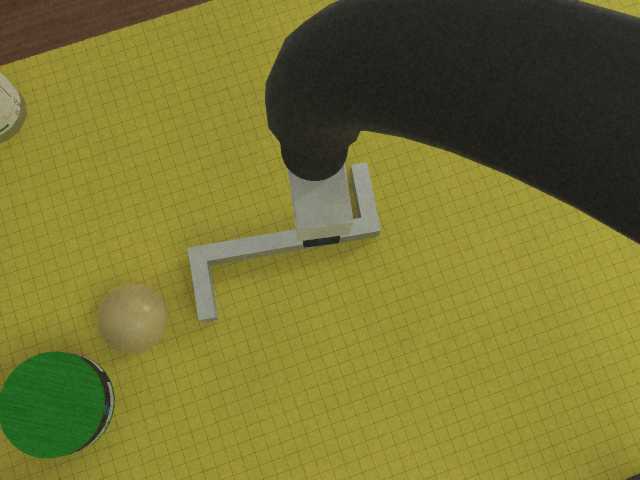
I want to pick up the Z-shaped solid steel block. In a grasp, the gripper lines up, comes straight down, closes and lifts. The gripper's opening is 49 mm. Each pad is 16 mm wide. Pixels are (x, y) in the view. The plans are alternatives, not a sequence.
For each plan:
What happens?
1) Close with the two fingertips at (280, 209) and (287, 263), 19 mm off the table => It's held firmly, and lifts cleanly.
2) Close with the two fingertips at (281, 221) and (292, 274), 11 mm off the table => It's held firmly, and lifts cleanly.
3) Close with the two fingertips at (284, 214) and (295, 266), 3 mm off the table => It's held firmly, and lifts cleanly.
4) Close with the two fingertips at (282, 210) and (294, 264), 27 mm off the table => The fingers miss it, and close on air.
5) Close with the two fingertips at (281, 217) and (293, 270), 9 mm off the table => It's held firmly, and lifts cleanly.
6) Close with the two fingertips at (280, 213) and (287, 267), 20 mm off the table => It's held firmly, and lifts cleanly.
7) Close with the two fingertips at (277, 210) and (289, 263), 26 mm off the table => The fingers miss it, and close on air.
